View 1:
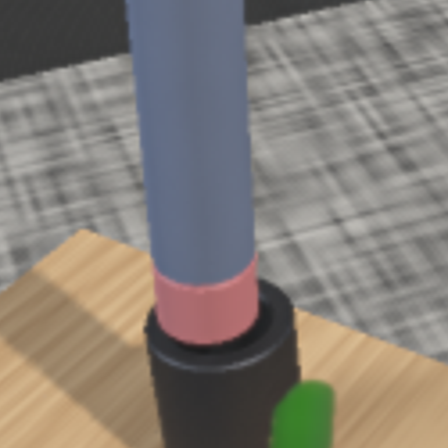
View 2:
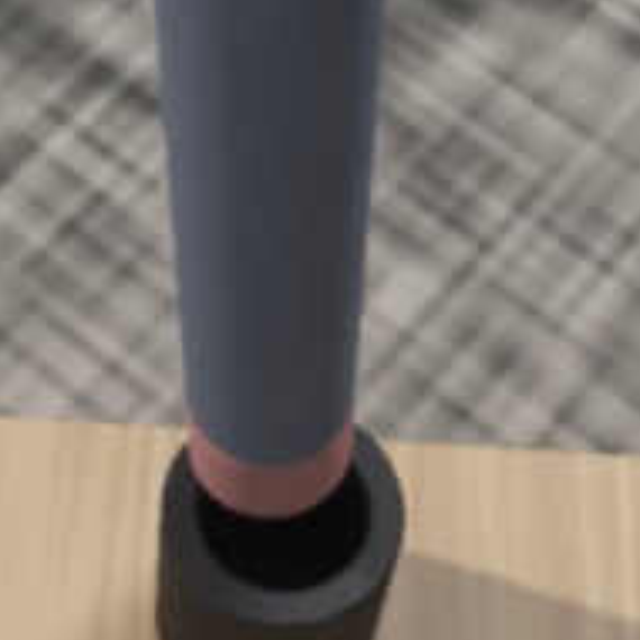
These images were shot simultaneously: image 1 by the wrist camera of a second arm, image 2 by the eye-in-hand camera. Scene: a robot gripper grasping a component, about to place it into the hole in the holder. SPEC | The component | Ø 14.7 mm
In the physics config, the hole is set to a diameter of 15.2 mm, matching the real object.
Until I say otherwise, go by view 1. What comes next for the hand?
Tilt the component's top 3° left and 2° to the far side, pivoting on its leading end. Move the component 1.6 mm right and 4.2 mm to the far side. Then push it straight in.
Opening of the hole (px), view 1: (219, 318)
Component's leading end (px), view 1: (208, 314)
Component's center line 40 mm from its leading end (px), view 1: (191, 85)
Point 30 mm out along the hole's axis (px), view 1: (197, 152)
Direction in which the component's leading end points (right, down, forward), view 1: [-0.03, 0.82, 0.58]
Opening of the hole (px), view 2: (283, 509)
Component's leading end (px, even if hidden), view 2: (270, 445)
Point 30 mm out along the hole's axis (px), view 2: (309, 359)
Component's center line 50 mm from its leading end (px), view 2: (270, 146)
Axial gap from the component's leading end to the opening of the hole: 4.5 mm
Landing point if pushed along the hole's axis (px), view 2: (267, 466)
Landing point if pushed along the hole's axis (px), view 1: (211, 337)
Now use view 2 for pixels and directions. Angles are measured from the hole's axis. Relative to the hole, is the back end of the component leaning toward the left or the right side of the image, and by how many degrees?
Toward the left side, 4 degrees
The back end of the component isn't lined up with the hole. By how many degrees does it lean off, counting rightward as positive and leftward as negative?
-4°
